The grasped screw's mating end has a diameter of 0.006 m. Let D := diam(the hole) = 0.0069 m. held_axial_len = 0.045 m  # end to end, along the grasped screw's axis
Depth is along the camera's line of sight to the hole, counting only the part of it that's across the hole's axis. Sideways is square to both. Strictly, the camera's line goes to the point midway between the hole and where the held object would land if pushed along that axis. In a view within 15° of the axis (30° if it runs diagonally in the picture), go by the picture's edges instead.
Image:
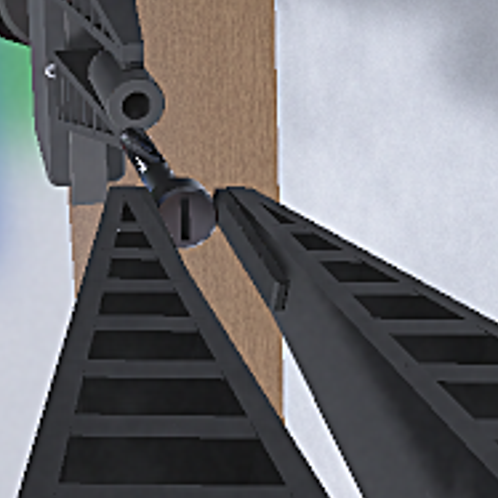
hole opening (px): (136, 105)
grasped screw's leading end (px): (133, 138)
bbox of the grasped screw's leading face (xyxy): [119, 125, 146, 151]
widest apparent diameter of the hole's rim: 30 px
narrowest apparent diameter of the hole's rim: 27 px
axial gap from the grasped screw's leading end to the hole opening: 20.5 mm
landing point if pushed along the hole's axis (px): (116, 109)
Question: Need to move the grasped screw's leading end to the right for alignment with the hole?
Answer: yes
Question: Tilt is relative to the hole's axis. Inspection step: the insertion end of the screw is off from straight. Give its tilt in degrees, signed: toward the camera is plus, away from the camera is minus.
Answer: -2°
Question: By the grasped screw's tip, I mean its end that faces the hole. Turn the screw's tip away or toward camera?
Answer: toward
